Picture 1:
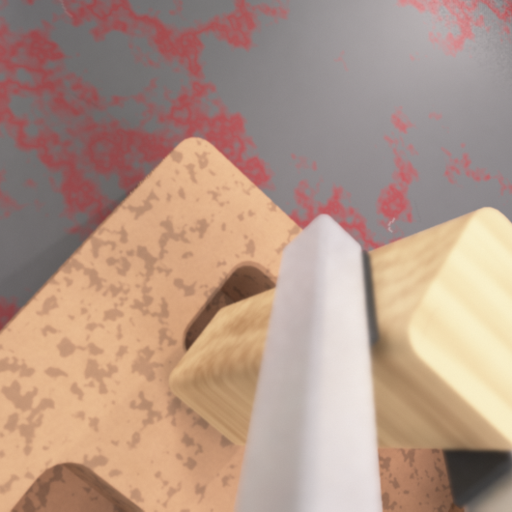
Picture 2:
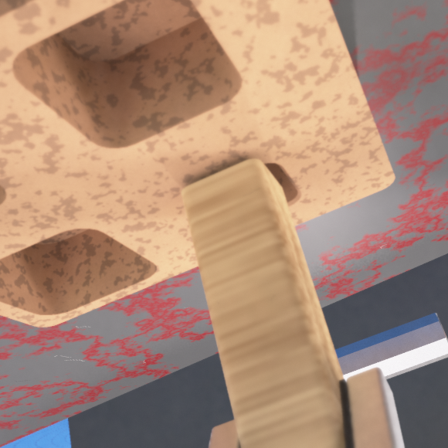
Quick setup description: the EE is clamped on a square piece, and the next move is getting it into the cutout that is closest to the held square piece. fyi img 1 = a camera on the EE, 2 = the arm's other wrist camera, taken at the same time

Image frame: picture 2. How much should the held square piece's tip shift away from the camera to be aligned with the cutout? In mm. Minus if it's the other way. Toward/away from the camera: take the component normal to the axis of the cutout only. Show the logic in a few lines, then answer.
Picture 2: leading end at (233, 191), cutout at (248, 198)
Picture 1: leading end at (235, 374), cutout at (256, 336)
Let g be the gap along the axis, d the offset away from picture 2's camera, and s the offset to the right in picture 2
s ≈ -3.6 mm
In picture 2 it looks -3.2 mm out along the axis: 0.87 g + 0.5 d + 0.01 s = -3.2
In picture 1 it looks -7.0 mm out along the axis: 0.42 g + 0.84 d - 0.34 s = -7.0
Solving: g = 2.8 mm, d = -11.2 mm
=> 11.2
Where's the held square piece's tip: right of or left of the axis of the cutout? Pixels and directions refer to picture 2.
Left
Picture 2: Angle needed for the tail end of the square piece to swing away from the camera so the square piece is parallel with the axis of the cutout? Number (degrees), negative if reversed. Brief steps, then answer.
If it were straight, the square piece would be seen about 59° from end-on
It's seen about 59° from end-on
Its tail end leans 59 - 59 = 0°
=> 0
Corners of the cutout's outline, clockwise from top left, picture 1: (246, 255), (327, 329), (266, 420), (176, 344)
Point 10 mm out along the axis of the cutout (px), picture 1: (273, 331)
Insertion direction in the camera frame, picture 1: [-0.49, 0.23, 0.84]
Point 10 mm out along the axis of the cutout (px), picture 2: (255, 225)
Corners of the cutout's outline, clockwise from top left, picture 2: (187, 198), (274, 160), (302, 199), (225, 231)
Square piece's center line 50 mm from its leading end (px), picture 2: (278, 348)
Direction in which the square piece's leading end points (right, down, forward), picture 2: [-0.28, -0.85, 0.45]
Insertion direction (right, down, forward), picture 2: [-0.28, -0.85, 0.45]
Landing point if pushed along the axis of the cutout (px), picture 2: (231, 184)
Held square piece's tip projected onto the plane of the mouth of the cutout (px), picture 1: (231, 375)
